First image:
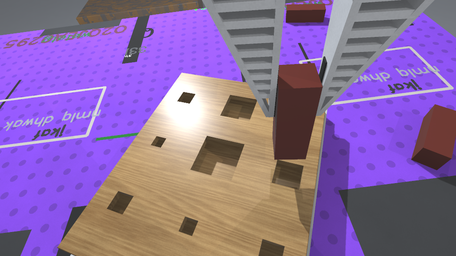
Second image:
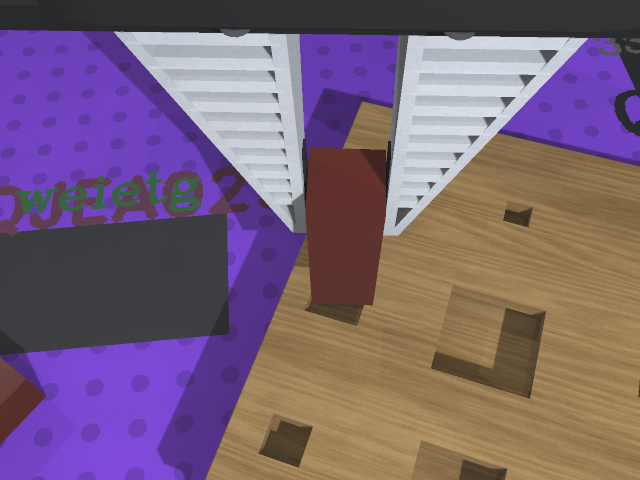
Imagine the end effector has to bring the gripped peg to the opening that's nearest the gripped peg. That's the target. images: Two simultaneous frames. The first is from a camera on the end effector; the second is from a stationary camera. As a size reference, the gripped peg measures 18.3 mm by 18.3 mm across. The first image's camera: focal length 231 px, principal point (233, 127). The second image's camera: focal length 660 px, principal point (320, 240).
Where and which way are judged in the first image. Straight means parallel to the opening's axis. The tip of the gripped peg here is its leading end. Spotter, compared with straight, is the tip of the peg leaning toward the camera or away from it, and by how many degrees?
Toward the camera, 4°

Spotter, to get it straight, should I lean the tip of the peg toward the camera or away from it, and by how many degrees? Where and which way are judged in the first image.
Away from the camera, 4°

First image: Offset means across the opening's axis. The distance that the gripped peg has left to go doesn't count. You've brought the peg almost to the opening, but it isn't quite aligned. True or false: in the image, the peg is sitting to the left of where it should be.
True

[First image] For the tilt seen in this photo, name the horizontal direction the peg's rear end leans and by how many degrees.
Left, 2°

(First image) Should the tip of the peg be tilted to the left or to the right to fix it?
The tip should be tilted to the left.

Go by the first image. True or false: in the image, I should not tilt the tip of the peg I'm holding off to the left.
False

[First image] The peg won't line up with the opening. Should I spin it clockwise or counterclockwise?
Spin it 16° clockwise.

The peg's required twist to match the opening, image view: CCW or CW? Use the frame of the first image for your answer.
CW

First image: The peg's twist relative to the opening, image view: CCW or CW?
CCW

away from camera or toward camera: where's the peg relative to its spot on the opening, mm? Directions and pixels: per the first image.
away from camera, 5.4 mm

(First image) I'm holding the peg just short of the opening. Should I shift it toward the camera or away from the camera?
I should shift it toward the camera.
